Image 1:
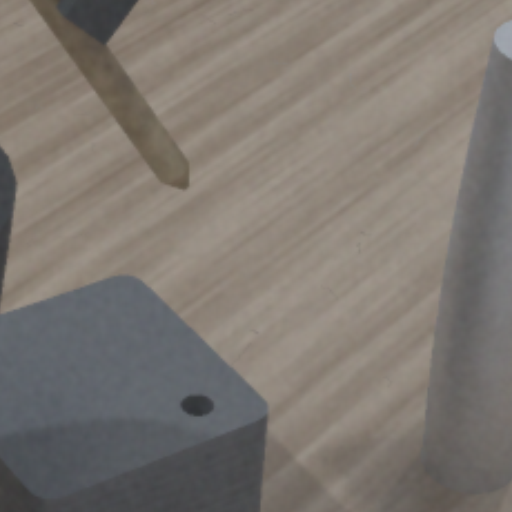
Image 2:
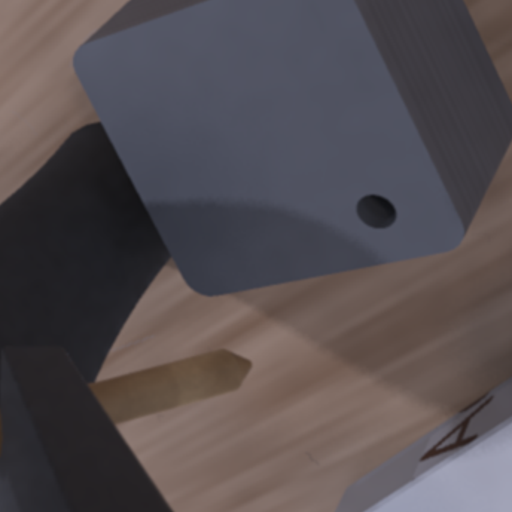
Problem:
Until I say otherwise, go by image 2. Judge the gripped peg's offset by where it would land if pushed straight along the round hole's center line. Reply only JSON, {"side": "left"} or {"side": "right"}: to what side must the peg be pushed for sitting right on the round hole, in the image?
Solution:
{"side": "right"}
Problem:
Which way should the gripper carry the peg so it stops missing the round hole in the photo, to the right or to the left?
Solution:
It should carry it to the right.
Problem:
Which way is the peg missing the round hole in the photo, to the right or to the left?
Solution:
It's missing it to the left.
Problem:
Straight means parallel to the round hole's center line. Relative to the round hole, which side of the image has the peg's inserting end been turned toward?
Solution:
Right
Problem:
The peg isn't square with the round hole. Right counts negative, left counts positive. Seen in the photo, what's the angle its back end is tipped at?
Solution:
34°
